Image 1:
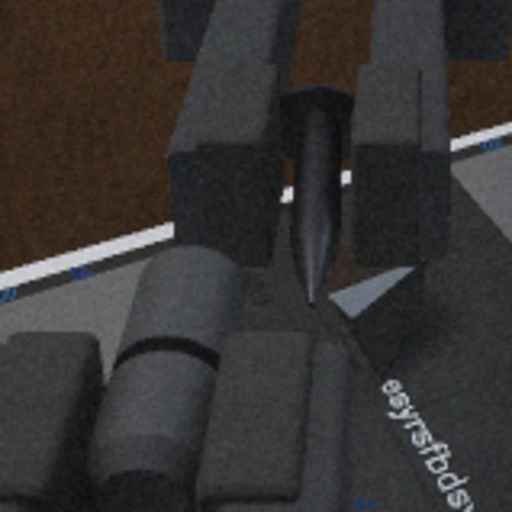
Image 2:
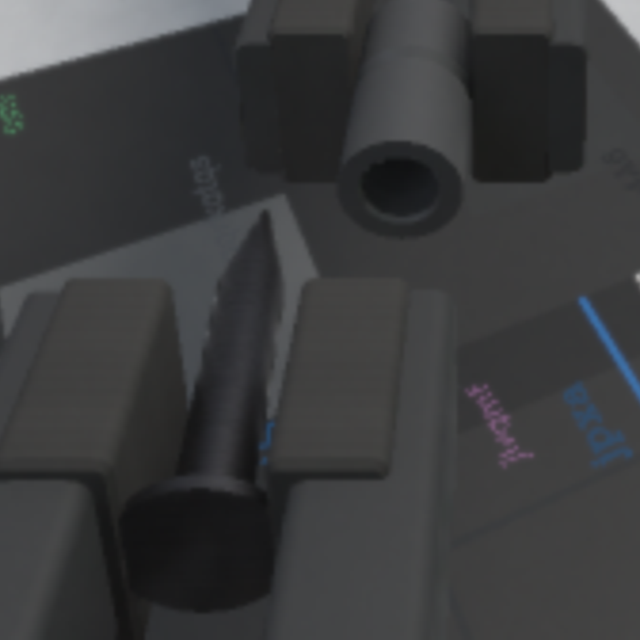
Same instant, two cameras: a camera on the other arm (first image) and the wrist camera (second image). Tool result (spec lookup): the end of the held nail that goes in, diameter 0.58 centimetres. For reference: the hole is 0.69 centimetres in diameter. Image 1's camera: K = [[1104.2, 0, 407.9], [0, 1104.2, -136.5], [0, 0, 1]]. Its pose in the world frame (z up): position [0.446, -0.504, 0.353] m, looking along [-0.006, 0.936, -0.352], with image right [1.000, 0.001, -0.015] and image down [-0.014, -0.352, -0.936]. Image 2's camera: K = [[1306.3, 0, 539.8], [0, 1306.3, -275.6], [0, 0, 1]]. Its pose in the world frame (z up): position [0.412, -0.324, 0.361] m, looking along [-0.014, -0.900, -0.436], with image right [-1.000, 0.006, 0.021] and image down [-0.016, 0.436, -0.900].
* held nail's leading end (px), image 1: (312, 305)
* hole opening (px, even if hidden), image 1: (193, 288)
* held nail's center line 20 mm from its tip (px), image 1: (317, 180)
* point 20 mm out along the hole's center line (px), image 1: (223, 165)
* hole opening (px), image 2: (400, 190)
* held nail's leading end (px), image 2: (265, 213)
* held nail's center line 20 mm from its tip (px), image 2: (229, 405)
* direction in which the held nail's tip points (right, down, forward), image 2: [-0.05, -0.39, 0.92]
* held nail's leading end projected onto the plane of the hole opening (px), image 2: (265, 211)
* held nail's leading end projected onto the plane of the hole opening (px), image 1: (312, 306)
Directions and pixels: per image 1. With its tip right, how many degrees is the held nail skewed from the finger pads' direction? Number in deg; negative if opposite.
3
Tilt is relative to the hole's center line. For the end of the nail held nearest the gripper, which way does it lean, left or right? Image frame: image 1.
left
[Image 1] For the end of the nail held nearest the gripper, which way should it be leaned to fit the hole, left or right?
right
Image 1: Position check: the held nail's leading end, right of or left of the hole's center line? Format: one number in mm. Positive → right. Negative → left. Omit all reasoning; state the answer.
12.5
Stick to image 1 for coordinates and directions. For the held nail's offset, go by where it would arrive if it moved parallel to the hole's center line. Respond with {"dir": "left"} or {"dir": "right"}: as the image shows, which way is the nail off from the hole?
{"dir": "right"}
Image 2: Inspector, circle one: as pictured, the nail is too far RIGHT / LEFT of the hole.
Left
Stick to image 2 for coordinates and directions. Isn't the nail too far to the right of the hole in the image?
No
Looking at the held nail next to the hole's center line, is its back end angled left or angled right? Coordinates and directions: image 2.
right
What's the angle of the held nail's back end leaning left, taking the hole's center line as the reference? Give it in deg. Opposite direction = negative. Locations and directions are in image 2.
-3
